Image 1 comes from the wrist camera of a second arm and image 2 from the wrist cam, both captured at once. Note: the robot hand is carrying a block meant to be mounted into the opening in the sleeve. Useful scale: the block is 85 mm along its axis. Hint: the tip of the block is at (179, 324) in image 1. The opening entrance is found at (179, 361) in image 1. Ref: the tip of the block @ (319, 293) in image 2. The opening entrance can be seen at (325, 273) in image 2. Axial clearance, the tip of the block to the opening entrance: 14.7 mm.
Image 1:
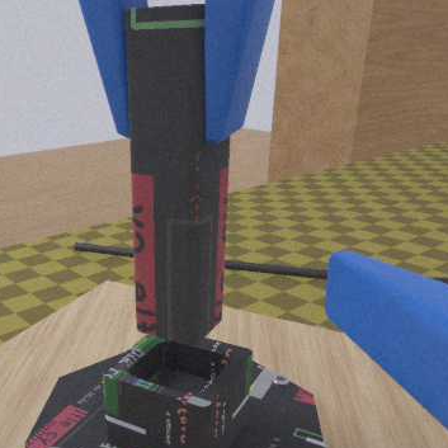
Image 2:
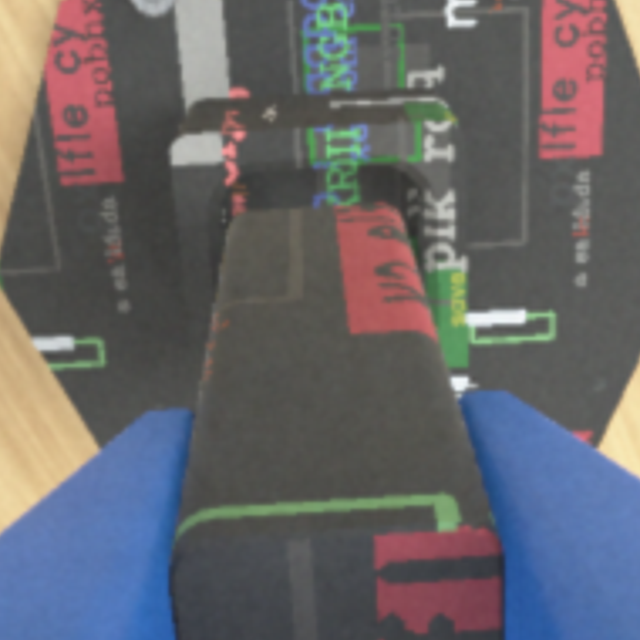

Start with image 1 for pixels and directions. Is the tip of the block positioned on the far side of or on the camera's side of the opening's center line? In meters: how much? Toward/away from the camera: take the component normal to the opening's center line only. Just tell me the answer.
0.0021 m to the camera's side
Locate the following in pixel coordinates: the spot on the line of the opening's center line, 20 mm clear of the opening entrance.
(179, 306)
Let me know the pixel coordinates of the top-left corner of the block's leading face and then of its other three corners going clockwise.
(134, 330), (166, 305), (223, 318), (194, 346)
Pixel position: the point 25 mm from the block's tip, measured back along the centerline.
(180, 247)
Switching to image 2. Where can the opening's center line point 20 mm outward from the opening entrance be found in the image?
(329, 321)
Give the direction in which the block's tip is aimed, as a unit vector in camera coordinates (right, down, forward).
[-0.05, -0.46, 0.89]
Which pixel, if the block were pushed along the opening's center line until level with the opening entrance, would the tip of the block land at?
(317, 260)
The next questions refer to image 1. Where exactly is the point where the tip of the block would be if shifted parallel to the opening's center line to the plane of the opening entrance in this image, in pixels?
(179, 364)
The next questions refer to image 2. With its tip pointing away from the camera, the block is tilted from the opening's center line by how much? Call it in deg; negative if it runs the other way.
0
